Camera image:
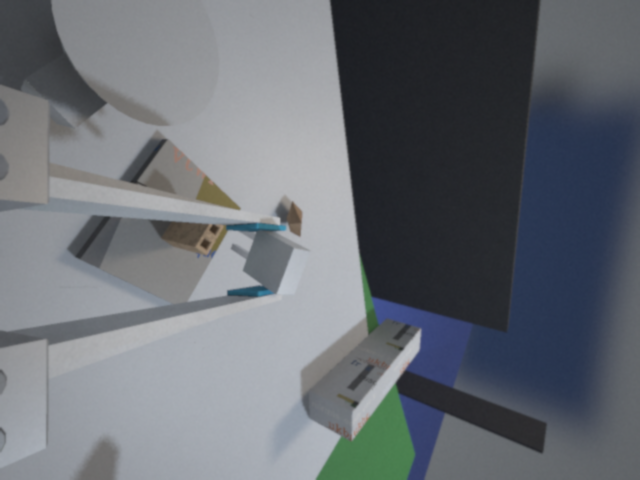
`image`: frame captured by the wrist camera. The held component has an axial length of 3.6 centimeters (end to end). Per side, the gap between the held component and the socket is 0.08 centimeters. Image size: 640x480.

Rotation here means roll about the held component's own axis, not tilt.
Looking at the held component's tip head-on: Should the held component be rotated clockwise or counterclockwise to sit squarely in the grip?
Clockwise

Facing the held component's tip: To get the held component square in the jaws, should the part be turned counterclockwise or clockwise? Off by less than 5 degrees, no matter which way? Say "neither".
Clockwise

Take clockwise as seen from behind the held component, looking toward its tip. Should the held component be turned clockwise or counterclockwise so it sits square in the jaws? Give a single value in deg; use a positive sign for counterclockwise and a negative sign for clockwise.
9
